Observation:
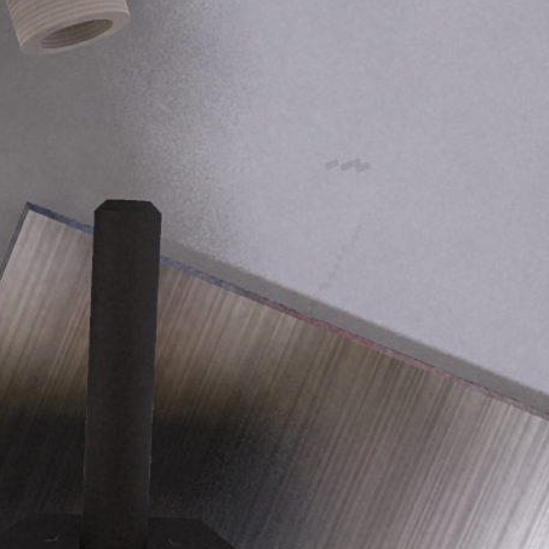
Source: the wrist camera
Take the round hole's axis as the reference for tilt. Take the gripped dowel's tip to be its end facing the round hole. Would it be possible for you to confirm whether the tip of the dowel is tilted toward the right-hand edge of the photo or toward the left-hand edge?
It is tilted toward the right-hand edge.
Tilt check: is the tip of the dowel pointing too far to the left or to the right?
right
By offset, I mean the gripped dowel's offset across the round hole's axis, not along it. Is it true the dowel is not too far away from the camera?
No
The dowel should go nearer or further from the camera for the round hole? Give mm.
Nearer, 1.6 mm.
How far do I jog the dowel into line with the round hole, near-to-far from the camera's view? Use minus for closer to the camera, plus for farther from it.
-1.6 mm
